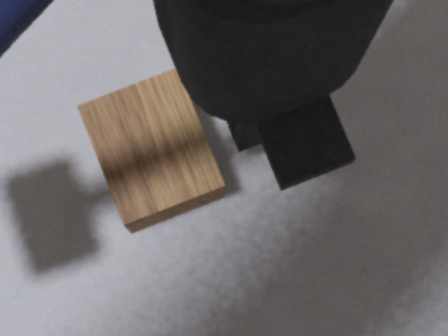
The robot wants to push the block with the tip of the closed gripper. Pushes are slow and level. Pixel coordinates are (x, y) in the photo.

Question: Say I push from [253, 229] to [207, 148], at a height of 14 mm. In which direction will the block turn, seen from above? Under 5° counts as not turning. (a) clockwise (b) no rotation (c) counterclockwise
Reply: c
